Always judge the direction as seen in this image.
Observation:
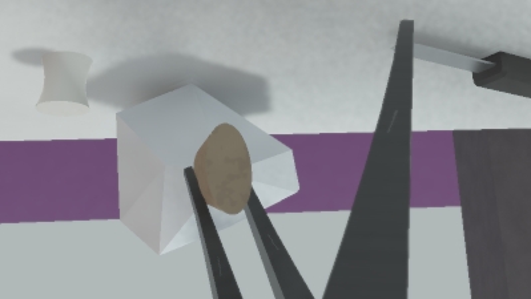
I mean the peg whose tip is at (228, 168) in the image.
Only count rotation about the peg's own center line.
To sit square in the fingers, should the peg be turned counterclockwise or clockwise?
Counterclockwise
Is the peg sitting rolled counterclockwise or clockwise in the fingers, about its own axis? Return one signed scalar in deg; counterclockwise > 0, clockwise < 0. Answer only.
-14
